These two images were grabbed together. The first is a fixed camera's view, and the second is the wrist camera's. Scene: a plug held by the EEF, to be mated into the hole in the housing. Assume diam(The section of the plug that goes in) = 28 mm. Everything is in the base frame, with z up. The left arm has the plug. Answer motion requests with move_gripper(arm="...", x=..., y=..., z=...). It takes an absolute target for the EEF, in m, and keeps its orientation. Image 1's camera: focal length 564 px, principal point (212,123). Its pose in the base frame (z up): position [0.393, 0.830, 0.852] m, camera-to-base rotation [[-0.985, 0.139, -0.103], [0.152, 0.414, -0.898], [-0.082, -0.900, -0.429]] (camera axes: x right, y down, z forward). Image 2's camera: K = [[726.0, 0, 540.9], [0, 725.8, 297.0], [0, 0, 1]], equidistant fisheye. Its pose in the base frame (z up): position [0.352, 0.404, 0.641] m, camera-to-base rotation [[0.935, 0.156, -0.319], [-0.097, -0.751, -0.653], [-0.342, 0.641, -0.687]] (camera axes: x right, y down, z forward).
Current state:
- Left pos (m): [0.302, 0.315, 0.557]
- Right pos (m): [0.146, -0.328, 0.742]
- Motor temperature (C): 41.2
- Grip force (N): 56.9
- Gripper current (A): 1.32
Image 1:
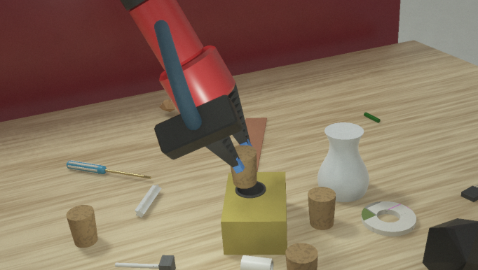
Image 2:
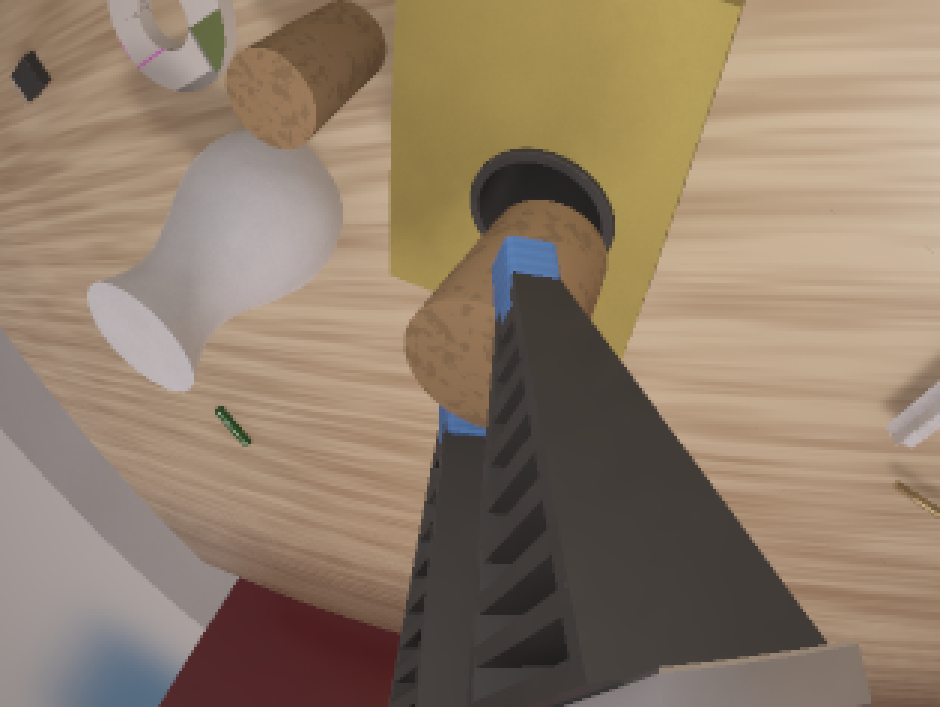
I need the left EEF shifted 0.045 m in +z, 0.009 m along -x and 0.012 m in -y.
move_gripper(arm="left", x=0.293, y=0.303, z=0.602)
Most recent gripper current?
1.32 A
